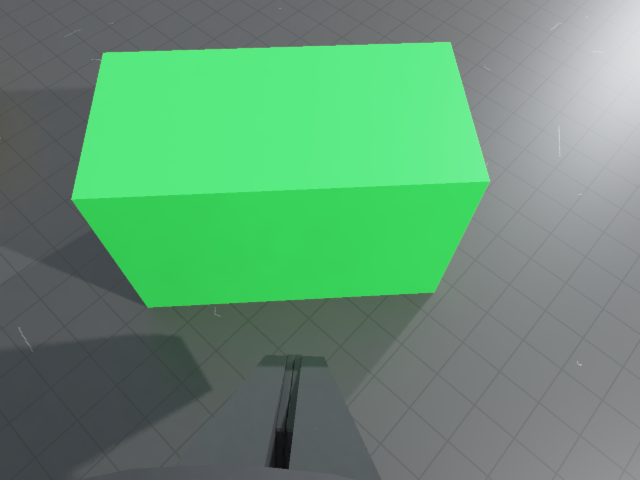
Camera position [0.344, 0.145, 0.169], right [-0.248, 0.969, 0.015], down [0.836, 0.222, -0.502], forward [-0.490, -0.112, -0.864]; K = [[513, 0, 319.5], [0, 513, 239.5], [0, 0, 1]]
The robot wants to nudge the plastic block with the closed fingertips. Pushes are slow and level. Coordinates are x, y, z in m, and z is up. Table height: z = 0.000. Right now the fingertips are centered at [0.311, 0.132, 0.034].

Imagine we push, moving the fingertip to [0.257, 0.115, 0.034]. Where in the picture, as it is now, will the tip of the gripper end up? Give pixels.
[289, 204]

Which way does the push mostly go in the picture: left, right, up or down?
up

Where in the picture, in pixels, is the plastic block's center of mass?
[286, 185]

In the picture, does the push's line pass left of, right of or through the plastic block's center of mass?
Through it

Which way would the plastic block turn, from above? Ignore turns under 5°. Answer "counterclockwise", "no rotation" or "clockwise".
no rotation

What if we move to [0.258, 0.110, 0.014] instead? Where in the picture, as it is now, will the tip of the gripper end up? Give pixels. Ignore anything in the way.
[275, 234]

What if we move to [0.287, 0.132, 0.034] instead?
[317, 298]
